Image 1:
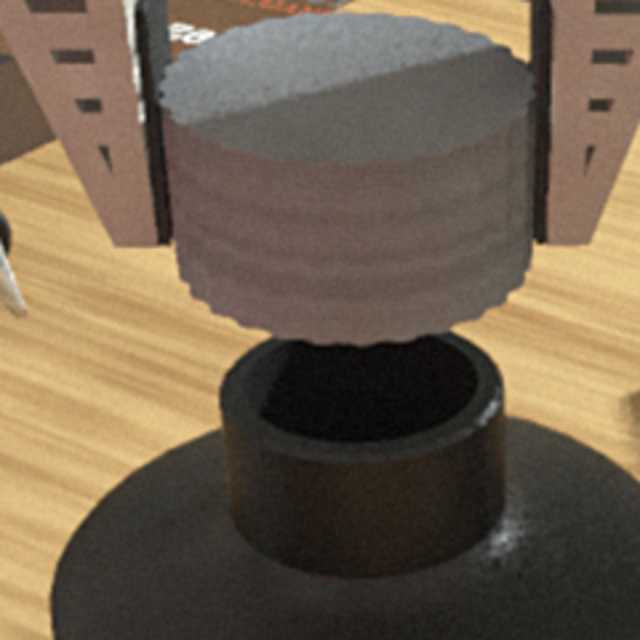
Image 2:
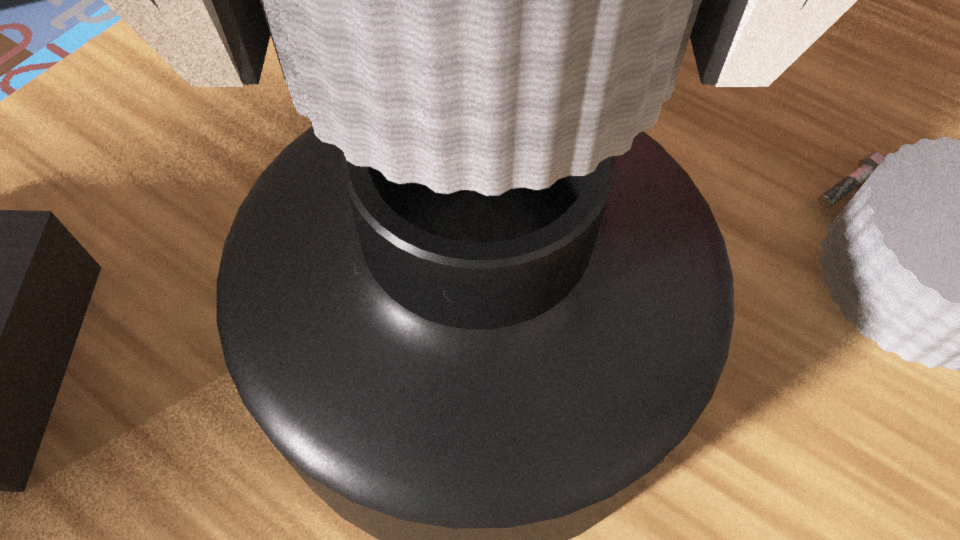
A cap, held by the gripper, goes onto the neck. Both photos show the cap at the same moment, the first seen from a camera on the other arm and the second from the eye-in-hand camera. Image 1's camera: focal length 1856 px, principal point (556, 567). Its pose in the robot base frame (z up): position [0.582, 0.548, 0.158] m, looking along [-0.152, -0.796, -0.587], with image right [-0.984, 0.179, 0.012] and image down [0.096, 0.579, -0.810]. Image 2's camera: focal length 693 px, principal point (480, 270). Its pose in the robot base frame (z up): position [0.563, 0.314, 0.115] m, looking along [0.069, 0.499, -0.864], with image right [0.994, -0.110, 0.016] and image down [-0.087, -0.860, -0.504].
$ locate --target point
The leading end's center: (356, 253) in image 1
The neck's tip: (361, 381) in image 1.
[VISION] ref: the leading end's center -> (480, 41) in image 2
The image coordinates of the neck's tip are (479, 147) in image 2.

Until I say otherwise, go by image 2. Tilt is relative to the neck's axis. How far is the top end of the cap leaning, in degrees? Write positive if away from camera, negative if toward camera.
+2°

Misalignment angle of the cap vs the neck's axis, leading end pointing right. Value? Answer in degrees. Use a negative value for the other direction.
1
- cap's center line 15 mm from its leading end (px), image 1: (350, 122)
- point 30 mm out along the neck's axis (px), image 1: (347, 126)
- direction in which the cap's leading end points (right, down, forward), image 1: [-0.03, 0.79, 0.61]
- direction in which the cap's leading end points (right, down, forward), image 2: [0.00, 0.53, 0.85]
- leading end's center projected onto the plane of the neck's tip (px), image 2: (478, 147)
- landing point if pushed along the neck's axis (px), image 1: (363, 381)
